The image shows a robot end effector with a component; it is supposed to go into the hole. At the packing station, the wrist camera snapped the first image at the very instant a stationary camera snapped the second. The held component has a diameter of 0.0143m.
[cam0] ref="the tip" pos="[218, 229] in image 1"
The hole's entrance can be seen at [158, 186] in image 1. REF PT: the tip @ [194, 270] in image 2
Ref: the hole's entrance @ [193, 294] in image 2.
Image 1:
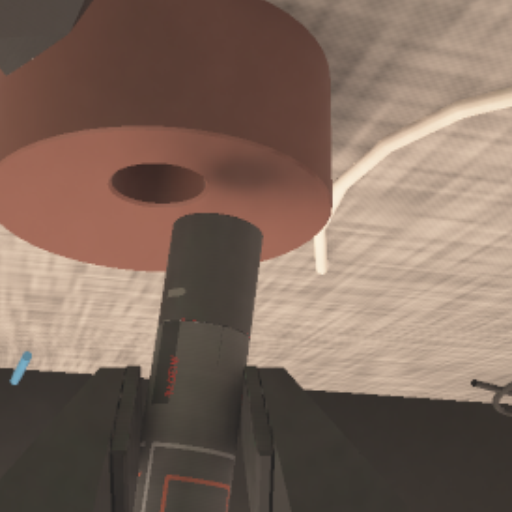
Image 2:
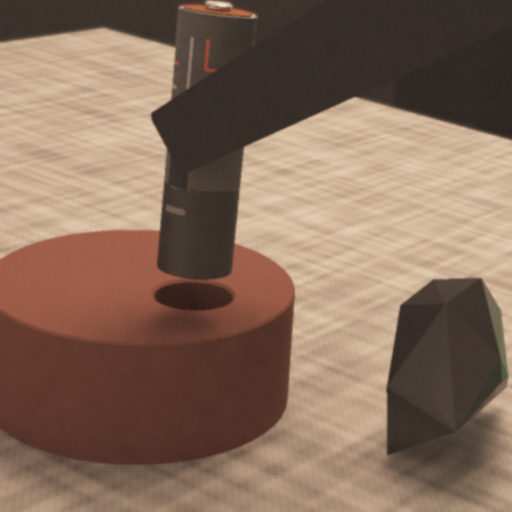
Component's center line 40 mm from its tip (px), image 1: [182, 484]
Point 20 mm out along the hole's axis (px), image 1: [154, 301]
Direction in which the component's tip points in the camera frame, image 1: [0.14, -0.97, 0.21]
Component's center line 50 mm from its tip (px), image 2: [218, 10]
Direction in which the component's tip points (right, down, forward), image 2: [-0.13, 0.96, 0.23]
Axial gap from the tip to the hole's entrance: 9.7 mm
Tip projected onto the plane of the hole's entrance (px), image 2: [192, 316]
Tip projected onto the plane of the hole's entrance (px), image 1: [219, 173]
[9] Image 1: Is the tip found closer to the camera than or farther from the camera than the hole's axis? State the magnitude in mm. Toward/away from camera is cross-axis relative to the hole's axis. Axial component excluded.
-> Closer, 5.6 mm
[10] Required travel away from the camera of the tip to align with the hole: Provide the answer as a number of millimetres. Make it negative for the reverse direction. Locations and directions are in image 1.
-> 5.6
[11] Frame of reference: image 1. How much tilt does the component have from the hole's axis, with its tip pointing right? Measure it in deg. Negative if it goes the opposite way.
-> 6.6
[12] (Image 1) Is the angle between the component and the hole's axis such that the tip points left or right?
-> Right
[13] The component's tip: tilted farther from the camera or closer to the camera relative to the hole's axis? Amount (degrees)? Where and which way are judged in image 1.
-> Closer, 0.7°
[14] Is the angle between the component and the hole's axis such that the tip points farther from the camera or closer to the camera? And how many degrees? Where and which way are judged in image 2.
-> Closer, 6.0°
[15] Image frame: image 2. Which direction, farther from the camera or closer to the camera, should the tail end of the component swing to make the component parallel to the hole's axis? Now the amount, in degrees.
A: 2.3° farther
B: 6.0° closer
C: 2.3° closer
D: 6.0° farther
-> B
